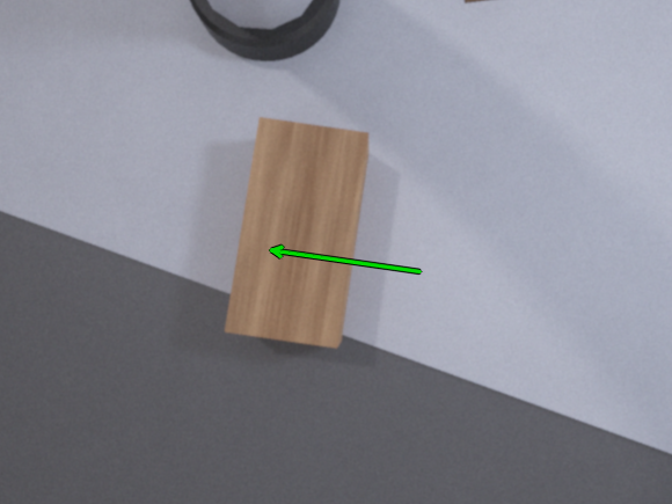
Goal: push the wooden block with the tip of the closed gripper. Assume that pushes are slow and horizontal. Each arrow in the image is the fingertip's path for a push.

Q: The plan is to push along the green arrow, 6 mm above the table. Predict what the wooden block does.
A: It slides, and turns clockwise by about 40° (seen from above).
